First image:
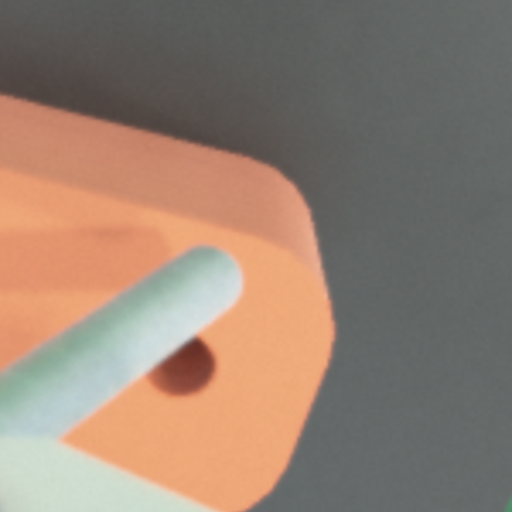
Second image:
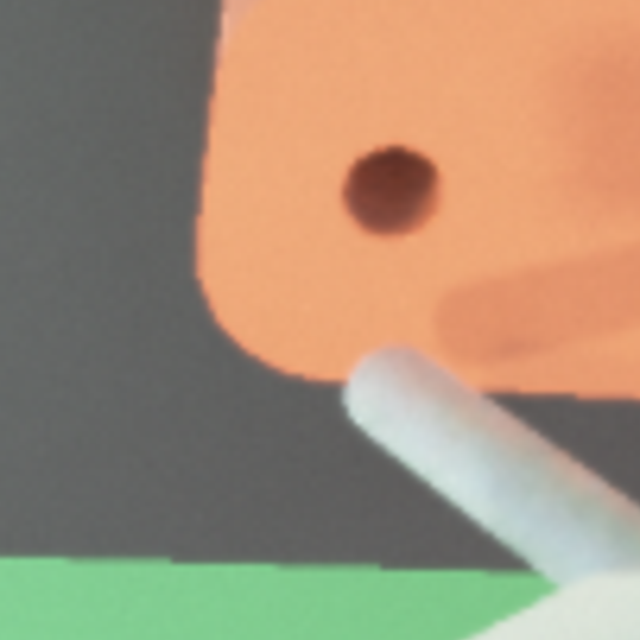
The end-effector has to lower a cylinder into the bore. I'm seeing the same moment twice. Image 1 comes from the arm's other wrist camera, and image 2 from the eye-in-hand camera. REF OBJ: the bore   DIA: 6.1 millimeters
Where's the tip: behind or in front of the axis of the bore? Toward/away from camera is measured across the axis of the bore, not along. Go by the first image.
in front
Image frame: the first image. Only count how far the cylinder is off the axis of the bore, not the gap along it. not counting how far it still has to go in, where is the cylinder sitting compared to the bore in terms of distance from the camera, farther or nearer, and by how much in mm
nearer, 10 mm
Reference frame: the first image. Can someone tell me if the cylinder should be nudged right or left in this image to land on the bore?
It should be nudged left.
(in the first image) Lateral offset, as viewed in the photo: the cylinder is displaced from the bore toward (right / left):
Right
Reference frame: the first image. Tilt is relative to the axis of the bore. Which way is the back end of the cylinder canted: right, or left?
It's canted left.
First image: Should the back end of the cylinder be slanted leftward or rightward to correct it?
It should be slanted rightward.
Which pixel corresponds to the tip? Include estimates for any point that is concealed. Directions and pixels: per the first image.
[206, 279]
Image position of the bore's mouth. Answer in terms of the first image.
[178, 365]
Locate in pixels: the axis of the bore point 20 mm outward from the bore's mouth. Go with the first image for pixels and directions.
[172, 461]
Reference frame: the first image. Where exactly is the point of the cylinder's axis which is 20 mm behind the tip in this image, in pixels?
[100, 354]
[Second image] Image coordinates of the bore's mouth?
[393, 193]
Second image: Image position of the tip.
[391, 389]
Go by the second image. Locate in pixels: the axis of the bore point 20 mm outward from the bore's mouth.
[404, 301]
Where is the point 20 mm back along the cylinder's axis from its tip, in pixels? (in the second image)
[529, 494]
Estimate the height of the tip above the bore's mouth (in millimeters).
7
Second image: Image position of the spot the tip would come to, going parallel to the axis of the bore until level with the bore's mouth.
[388, 348]
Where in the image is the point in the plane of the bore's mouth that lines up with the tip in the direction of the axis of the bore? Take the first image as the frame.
[206, 253]
